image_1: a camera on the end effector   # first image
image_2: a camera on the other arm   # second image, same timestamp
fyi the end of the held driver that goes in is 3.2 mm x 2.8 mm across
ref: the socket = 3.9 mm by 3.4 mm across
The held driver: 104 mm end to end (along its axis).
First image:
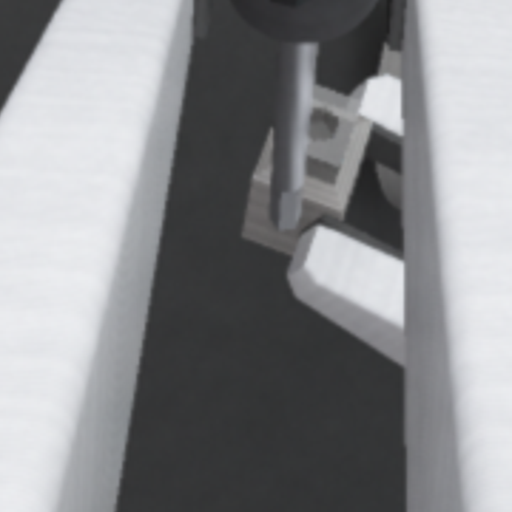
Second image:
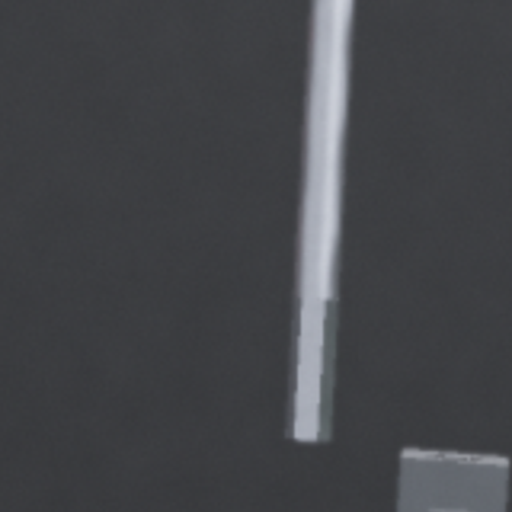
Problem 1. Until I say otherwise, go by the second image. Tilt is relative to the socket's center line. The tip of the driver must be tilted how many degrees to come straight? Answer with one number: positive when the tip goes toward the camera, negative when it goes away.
-3.1°
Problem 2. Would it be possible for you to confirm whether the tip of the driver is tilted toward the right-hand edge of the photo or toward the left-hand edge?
It is tilted toward the right-hand edge.
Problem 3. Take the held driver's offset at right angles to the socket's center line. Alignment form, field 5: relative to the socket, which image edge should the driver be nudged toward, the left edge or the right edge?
Right edge
